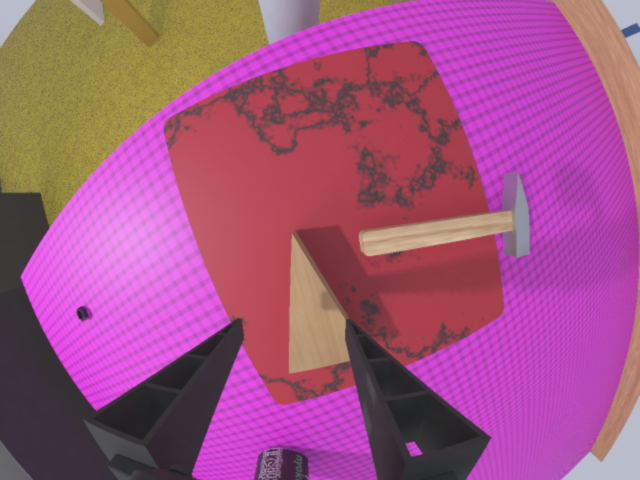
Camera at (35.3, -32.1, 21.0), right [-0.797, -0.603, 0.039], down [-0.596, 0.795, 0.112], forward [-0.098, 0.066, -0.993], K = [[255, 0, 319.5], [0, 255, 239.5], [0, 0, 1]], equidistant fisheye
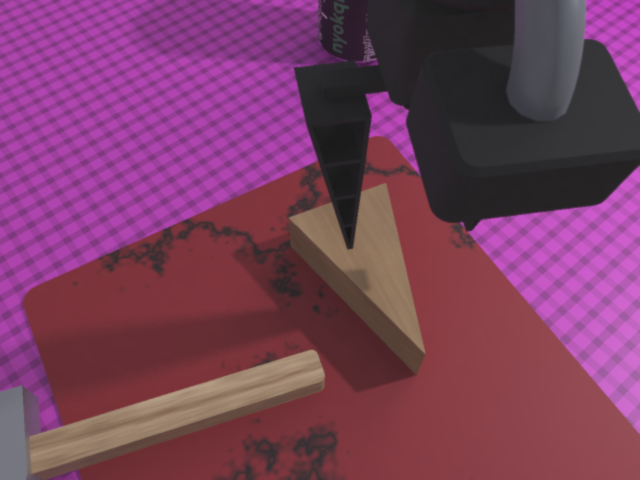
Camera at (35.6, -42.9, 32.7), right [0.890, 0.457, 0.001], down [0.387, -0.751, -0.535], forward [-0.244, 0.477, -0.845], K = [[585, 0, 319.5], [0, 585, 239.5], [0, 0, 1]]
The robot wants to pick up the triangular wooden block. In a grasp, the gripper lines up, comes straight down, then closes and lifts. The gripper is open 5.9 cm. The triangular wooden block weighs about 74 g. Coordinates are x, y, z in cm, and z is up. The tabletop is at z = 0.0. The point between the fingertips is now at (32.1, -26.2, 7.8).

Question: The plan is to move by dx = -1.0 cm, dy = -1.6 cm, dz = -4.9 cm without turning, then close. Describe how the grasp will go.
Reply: It's held firmly, and lifts cleanly.
